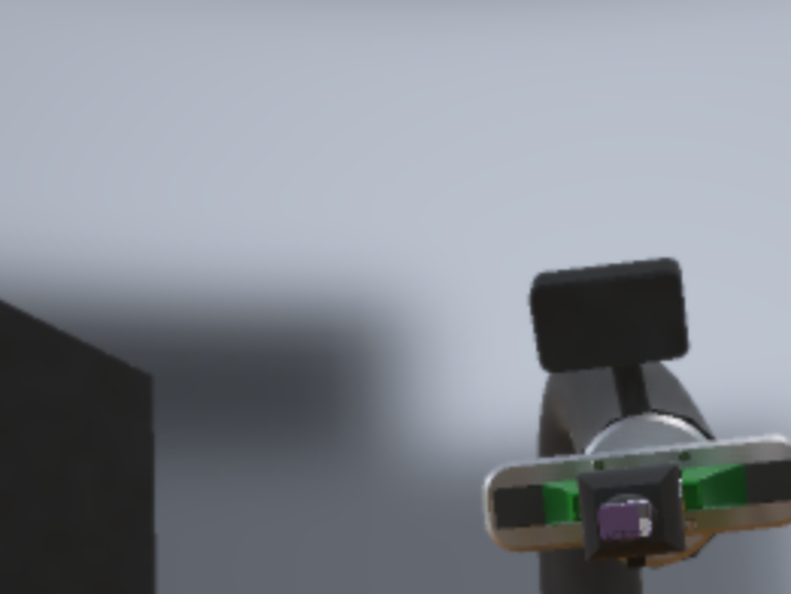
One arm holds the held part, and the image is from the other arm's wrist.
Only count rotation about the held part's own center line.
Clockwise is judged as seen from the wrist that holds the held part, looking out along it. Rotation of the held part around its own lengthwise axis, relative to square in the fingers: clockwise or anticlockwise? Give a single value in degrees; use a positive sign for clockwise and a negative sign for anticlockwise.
0
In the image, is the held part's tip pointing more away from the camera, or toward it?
toward
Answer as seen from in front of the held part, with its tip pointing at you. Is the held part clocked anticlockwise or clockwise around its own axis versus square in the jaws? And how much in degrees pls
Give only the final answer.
0°
